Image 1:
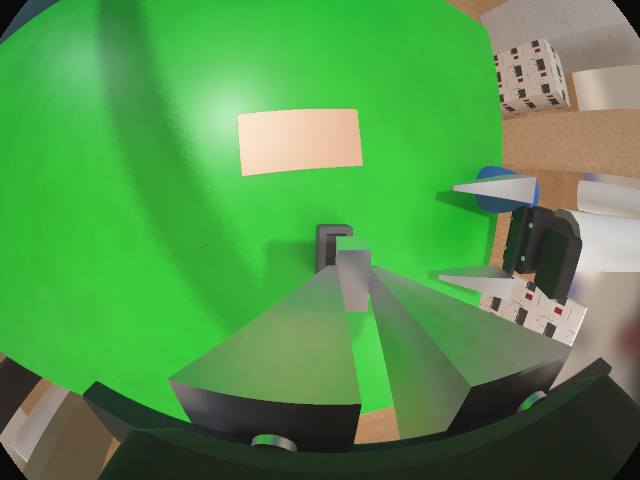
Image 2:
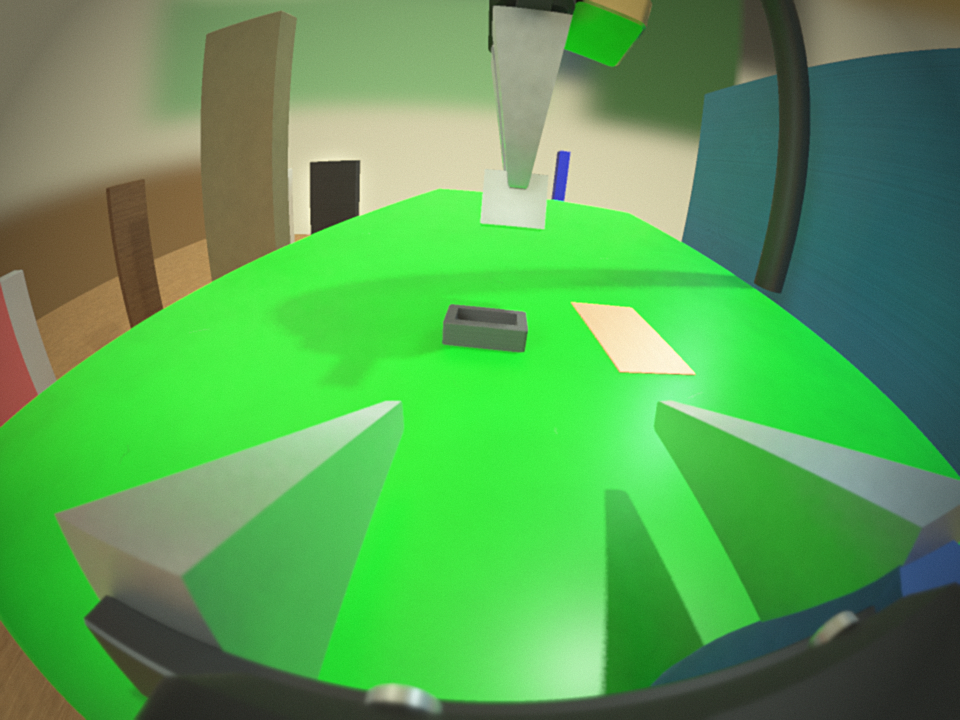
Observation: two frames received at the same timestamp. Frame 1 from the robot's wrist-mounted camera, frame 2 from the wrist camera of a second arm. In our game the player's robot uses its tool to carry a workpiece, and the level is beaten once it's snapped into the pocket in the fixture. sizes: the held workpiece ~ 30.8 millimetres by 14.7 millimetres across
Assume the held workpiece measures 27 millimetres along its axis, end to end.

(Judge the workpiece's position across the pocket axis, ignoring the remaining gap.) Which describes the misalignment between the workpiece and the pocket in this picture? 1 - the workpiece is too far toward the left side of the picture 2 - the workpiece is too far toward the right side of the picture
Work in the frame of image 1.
1
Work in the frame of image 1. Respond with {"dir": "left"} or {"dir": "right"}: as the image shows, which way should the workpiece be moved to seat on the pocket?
{"dir": "right"}
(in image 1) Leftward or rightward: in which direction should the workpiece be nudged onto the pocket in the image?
Rightward
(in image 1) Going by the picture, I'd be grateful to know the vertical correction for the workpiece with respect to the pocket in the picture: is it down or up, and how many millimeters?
Down, 8.0 mm
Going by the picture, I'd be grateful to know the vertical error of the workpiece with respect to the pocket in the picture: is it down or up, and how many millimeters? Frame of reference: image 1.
Up, 8.0 mm
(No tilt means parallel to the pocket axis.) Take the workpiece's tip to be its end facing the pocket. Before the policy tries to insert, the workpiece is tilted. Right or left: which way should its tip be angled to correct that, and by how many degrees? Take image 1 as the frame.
Left, 15 degrees
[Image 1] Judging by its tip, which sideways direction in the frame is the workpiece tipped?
Right
